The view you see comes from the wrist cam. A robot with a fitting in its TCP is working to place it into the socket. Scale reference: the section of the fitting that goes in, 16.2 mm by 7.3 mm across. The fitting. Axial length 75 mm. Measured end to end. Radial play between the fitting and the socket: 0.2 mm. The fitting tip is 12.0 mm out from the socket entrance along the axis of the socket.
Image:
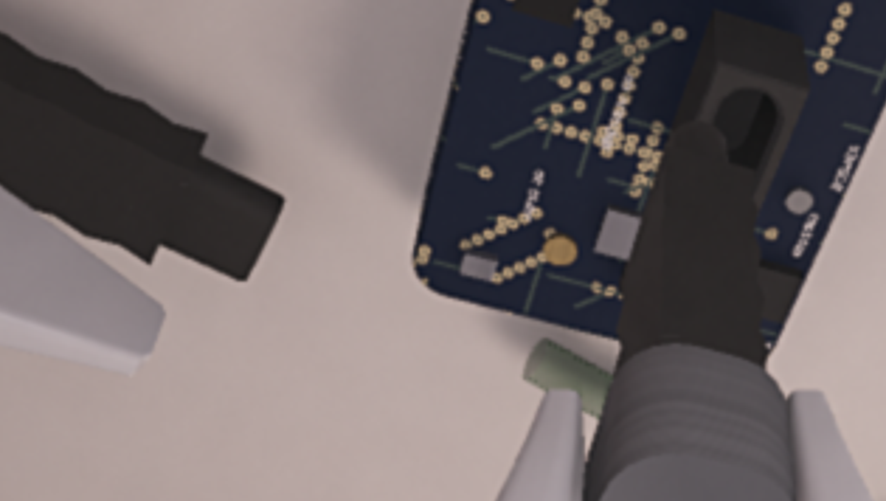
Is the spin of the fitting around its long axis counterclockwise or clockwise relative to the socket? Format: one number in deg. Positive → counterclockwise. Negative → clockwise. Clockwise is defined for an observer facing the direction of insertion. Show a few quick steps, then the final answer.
Across its tip, its midline runs from (658, 172) to (713, 188)
Matched to the socket, that would run from (658, 172) to (712, 189)
So it's rolled about 1° counterclockwise
=> 1
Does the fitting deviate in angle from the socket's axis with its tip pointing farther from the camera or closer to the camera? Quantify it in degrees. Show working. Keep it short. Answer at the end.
If it were straight, the fitting would be seen about 31° from end-on
It's seen about 25° from end-on
Its tail end leans 31 - 25 = 6° closer to the camera, so its tip points farther from the camera
=> Farther, 6°
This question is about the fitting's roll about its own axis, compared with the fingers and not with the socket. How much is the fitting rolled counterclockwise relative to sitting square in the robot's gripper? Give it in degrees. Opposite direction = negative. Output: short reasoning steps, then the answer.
Across its tip, its midline runs from (658, 172) to (713, 188)
Square in the fingers, that would run from (657, 180) to (714, 180)
So it's rolled about 17° clockwise
=> -17
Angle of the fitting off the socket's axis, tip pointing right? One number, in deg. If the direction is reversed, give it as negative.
1
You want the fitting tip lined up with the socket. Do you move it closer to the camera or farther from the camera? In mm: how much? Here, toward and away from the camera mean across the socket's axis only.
Farther, 3.2 mm
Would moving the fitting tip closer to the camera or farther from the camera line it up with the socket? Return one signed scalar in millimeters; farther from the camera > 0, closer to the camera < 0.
3.2
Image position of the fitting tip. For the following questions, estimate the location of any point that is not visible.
(685, 180)
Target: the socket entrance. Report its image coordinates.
(735, 149)
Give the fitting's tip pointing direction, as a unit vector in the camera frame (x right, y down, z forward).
[0.00, -0.62, 0.78]
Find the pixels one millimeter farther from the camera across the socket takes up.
7.0
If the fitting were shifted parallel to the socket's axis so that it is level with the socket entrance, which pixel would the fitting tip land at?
(684, 130)
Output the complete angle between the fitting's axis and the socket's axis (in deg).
7°
